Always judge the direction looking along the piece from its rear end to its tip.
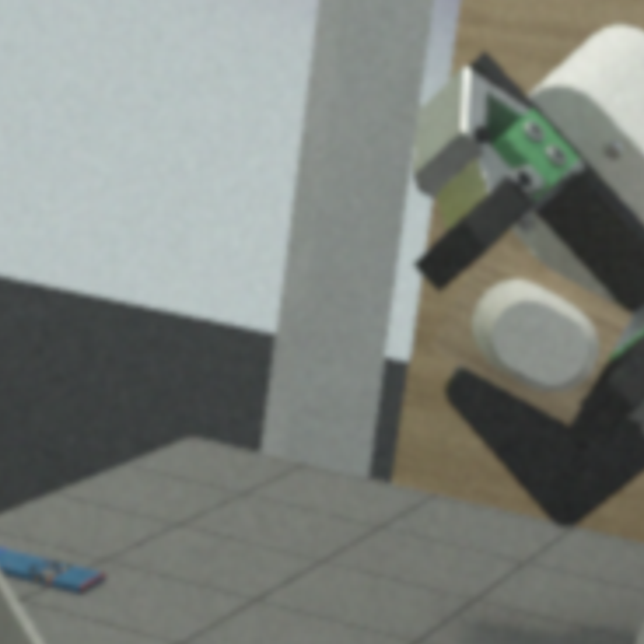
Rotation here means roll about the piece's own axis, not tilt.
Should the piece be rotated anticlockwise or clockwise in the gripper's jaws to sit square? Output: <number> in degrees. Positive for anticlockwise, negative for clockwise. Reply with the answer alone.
19
